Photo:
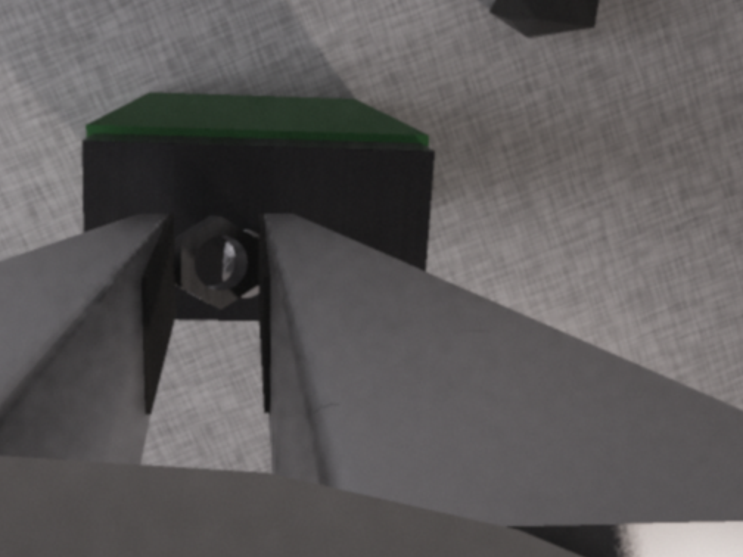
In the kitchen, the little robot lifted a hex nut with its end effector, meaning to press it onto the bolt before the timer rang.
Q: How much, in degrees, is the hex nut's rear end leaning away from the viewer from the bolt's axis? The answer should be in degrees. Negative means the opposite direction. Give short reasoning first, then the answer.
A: Leading end at [210, 260]
10 mm back along its center line: [226, 264]
If it were straight, that would be at [207, 276]
The difference has a component of 12.2 px toward the viewer
At about 6.22 px/mm, that's 12.2 / 6.22 = 2.0 mm
Its rear end leans asin(2.0 / 10) = 12° that way, so its leading end points away from the viewer
Final answer: -12
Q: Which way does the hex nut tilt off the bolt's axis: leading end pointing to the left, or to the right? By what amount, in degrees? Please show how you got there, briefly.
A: Leading end at [210, 260]
10 mm back along its center line: [226, 264]
If it were straight, that would be at [207, 276]
The difference has a component of 18.3 px to the right
At about 6.47 px/mm, that's 18.3 / 6.47 = 2.8 mm
Its rear end leans asin(2.8 / 10) = 16° that way, so its leading end points to the left
Final answer: left, 16°
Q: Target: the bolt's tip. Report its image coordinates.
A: [245, 276]
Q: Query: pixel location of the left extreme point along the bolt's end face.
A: [222, 274]
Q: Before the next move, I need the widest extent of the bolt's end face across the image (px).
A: 45 px
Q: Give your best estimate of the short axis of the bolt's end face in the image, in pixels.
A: 43 px
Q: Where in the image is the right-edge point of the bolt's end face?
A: [267, 277]
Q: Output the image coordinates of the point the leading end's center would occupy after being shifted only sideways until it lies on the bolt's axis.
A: [245, 280]
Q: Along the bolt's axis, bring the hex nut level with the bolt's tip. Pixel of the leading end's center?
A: [210, 256]
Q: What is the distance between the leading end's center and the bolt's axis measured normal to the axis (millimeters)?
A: 6.9 mm
